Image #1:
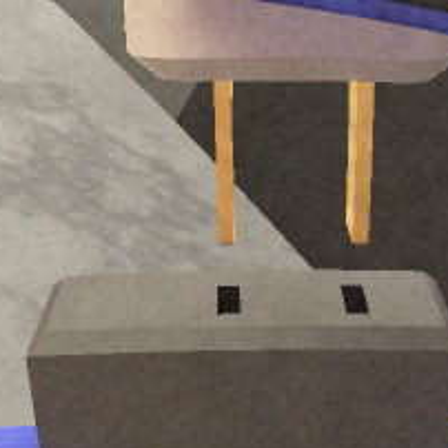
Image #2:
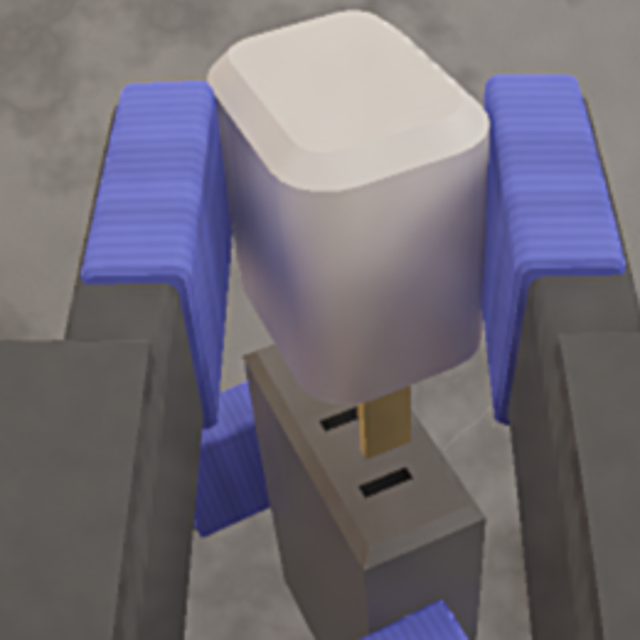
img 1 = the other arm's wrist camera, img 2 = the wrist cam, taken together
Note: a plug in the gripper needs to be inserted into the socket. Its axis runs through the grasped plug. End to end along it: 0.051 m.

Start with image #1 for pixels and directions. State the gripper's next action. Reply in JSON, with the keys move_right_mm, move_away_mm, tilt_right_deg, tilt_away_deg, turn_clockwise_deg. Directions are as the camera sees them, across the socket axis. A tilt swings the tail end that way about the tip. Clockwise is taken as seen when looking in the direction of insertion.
{"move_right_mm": 0.0, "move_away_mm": -0.3, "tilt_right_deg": 0, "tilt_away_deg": 0, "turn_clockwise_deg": 0}
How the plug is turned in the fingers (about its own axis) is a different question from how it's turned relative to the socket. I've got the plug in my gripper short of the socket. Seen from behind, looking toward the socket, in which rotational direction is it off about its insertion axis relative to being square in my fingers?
Counter-clockwise
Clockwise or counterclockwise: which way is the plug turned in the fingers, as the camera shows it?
counterclockwise
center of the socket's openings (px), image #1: (291, 298)
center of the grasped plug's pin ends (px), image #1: (292, 234)
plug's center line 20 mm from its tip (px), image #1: (292, 35)
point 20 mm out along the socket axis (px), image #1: (292, 106)
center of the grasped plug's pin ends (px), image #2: (364, 414)
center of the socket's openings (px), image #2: (364, 449)
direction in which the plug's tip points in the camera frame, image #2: [0.09, 0.73, 0.68]
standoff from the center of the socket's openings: 7 mm
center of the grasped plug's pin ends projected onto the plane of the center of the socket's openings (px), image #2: (367, 448)
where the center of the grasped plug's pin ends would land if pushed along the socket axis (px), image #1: (291, 297)
